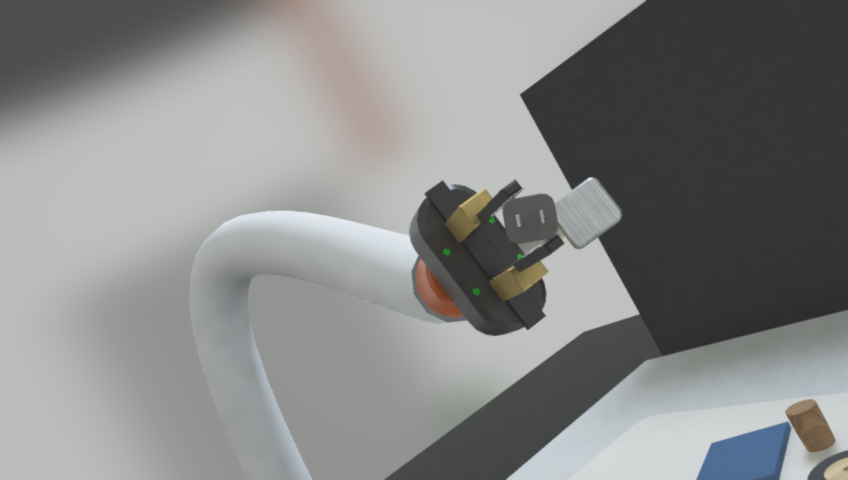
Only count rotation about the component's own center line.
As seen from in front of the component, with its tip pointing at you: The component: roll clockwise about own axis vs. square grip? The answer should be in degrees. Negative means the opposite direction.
+27
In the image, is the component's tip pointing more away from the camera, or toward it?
toward
